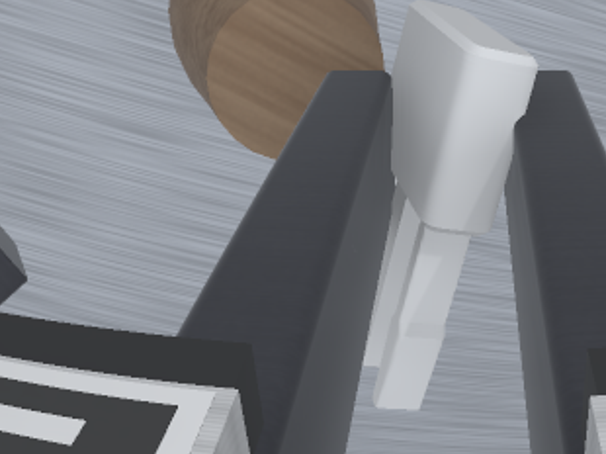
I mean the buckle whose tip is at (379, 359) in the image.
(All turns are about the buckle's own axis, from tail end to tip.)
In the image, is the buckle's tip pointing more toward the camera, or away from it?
Away
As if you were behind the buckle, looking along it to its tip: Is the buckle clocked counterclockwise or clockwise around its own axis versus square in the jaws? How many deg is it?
18 degrees counterclockwise
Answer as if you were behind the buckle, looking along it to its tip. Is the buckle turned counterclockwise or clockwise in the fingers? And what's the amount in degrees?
18 degrees counterclockwise
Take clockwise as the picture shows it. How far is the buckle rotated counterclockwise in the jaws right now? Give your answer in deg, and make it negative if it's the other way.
18
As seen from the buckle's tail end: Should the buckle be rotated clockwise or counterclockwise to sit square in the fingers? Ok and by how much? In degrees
18 degrees clockwise
